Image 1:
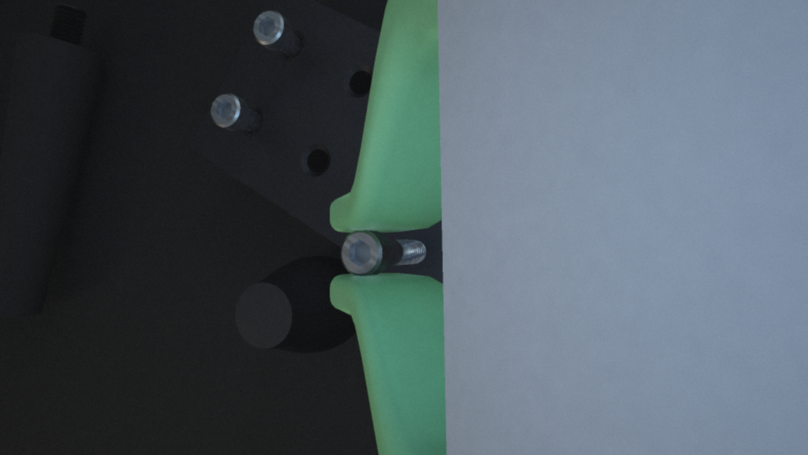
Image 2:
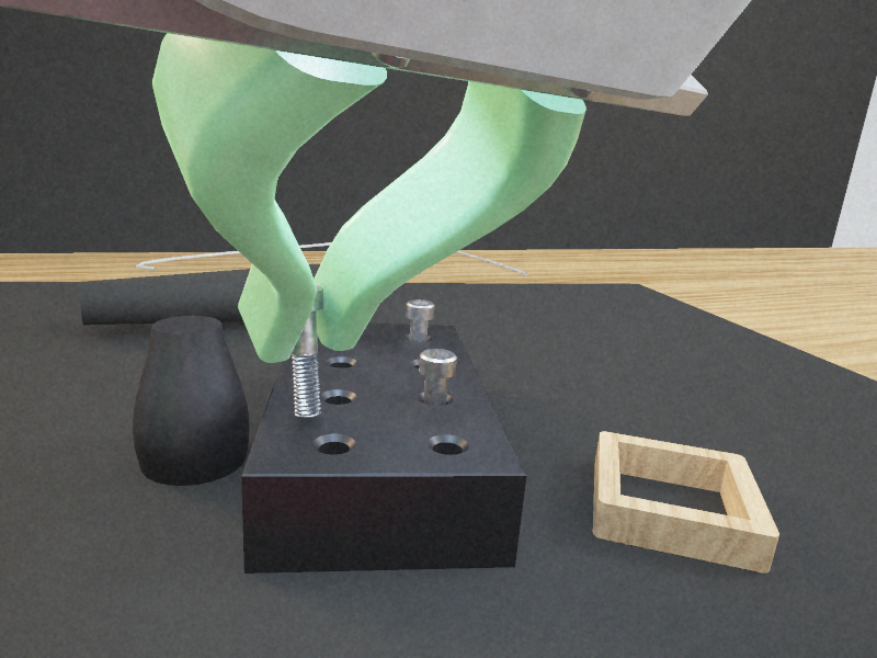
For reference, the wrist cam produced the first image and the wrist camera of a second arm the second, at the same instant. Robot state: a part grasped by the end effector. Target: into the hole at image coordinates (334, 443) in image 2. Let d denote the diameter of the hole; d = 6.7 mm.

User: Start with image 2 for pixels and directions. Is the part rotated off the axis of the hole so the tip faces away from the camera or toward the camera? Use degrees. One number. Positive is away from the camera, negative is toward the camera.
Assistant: -6
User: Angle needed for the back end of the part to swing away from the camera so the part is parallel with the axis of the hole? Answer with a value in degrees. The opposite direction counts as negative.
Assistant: -6
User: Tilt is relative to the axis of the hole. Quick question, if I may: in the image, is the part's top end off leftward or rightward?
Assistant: It is off 3° leftward.
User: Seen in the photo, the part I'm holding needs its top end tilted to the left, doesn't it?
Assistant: No
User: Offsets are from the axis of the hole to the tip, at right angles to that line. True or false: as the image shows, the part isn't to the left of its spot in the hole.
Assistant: False
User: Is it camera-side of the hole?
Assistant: No.
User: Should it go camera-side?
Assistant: Yes.
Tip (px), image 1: [415, 251]
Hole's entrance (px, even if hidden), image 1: [467, 253]
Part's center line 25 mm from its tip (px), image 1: [369, 252]
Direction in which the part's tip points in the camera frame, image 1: [0.40, 0.06, 0.92]
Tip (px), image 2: [307, 413]
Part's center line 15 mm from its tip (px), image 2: [304, 350]
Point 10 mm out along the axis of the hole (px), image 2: [335, 400]
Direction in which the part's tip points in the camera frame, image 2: [0.00, 0.98, 0.21]
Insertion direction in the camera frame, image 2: [-0.07, 0.95, 0.30]
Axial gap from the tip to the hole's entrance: 1.6 mm
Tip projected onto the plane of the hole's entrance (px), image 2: [307, 420]
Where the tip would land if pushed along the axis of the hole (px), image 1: [417, 251]
